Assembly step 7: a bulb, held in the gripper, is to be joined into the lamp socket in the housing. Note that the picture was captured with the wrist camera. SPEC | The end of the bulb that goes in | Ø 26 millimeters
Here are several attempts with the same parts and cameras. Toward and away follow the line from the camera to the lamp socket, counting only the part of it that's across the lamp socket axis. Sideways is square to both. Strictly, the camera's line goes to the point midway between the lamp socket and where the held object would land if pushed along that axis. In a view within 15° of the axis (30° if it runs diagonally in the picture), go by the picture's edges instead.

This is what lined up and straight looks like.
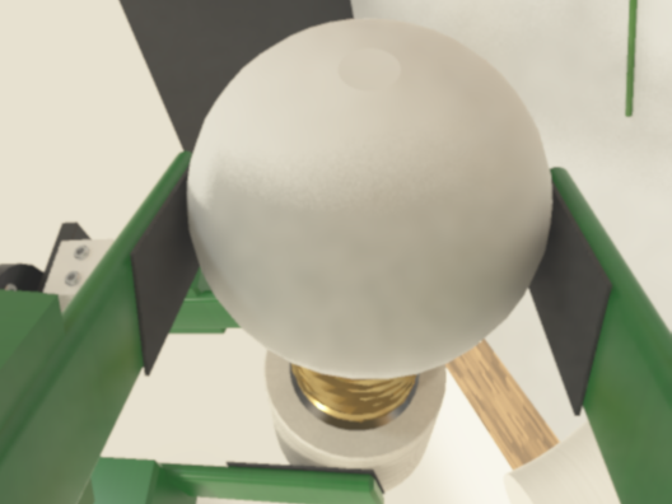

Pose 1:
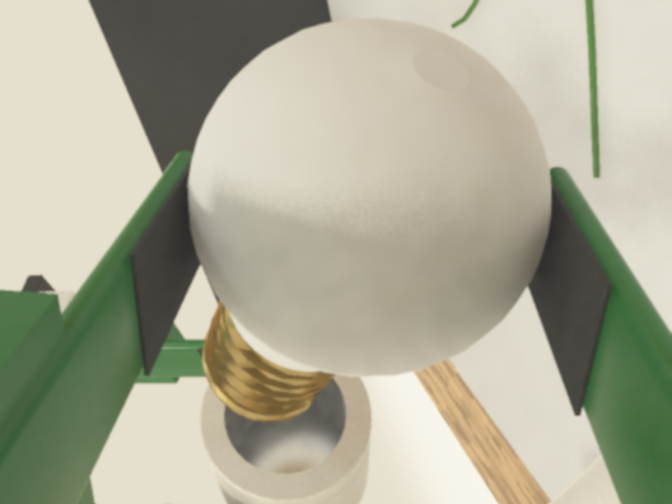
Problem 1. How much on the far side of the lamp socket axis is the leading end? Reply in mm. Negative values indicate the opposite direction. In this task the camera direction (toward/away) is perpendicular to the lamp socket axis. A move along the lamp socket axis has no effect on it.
3
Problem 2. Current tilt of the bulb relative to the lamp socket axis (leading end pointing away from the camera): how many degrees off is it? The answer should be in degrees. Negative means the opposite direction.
7
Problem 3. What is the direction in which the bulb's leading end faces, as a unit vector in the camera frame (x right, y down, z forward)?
[-0.25, 0.59, 0.76]

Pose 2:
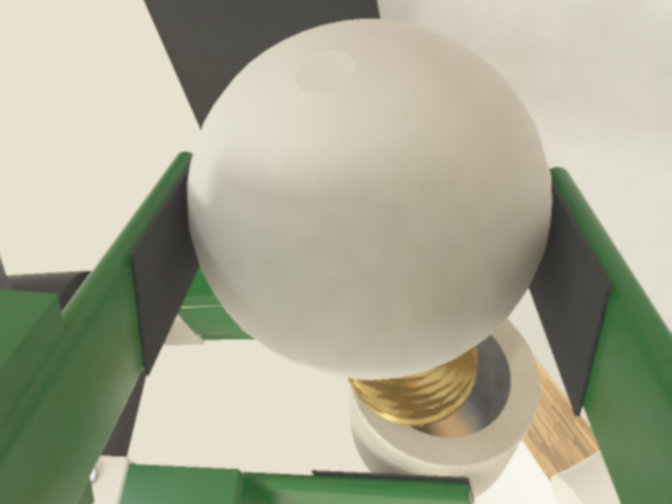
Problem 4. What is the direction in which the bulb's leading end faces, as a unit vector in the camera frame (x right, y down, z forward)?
[0.29, 0.60, 0.75]

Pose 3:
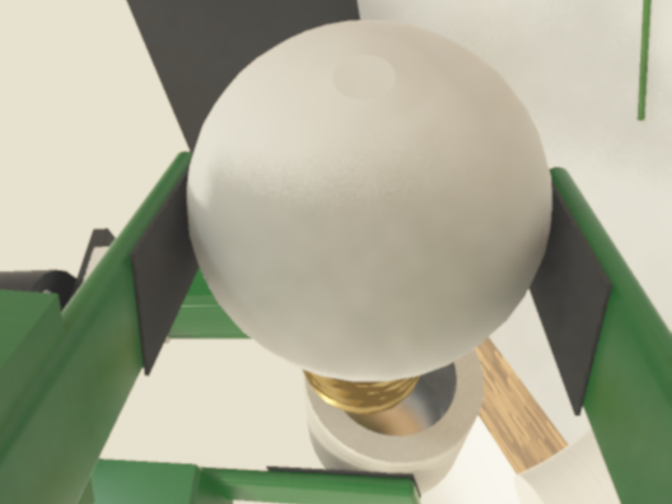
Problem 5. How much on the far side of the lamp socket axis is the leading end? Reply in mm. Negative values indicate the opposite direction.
0
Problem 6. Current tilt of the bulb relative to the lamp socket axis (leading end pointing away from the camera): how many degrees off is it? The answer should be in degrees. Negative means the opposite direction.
2
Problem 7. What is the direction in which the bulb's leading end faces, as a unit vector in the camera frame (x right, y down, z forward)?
[0.11, 0.57, 0.82]

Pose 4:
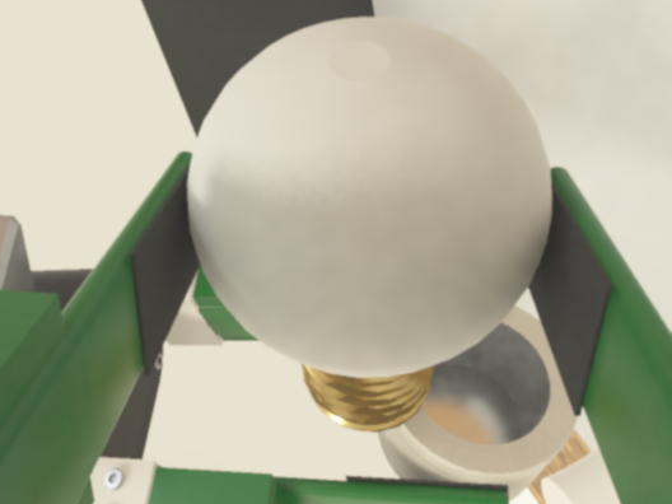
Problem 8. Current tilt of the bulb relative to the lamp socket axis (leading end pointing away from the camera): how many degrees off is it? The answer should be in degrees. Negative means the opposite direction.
-2
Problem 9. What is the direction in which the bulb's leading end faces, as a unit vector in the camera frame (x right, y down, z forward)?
[0.13, 0.63, 0.77]

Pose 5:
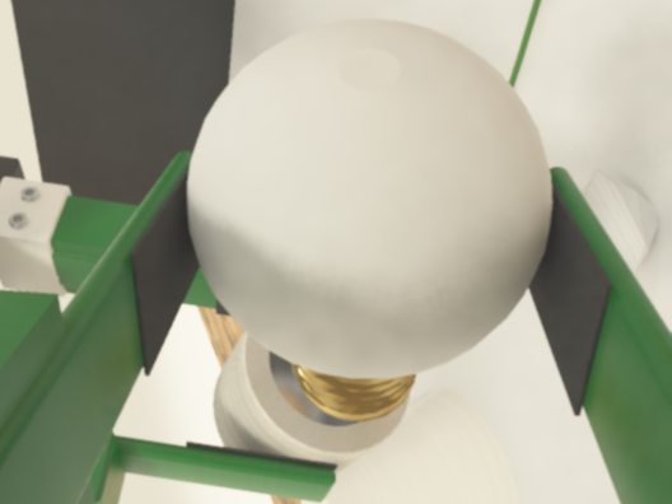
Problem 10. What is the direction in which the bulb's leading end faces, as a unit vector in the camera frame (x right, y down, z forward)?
[0.09, 0.59, 0.80]

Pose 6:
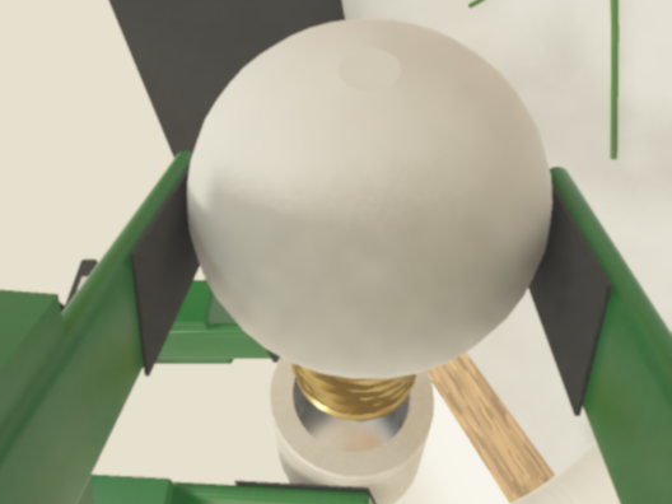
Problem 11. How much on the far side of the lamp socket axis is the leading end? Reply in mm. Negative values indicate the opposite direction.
-2
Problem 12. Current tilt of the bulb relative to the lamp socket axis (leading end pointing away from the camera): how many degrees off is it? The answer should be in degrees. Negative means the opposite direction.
3
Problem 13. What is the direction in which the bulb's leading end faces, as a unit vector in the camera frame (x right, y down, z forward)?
[0.09, 0.59, 0.80]

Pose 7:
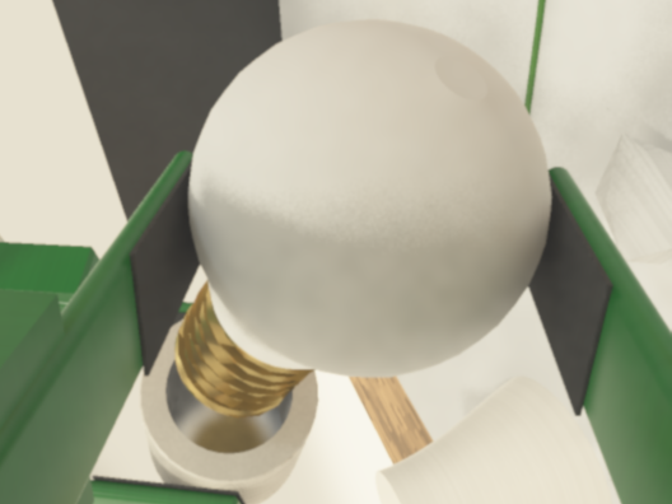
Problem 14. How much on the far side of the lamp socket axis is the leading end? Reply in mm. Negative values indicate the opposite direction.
3
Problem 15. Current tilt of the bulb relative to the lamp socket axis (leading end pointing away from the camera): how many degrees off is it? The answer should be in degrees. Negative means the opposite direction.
-3
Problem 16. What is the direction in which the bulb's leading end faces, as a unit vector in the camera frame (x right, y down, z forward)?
[-0.36, 0.57, 0.74]
